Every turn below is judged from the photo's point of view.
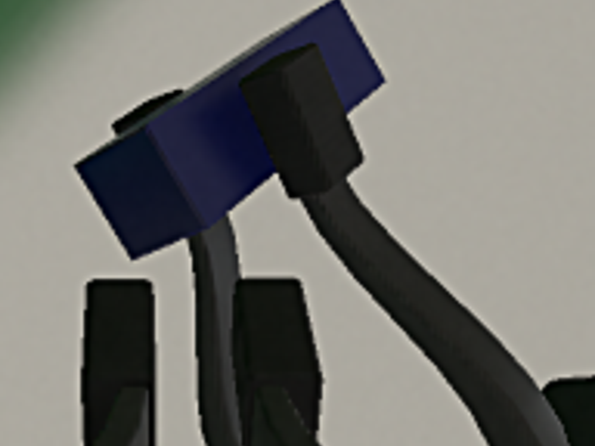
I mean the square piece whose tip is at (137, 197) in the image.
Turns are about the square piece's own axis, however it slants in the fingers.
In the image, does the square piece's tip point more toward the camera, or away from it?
toward
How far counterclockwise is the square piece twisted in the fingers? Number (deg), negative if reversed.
8
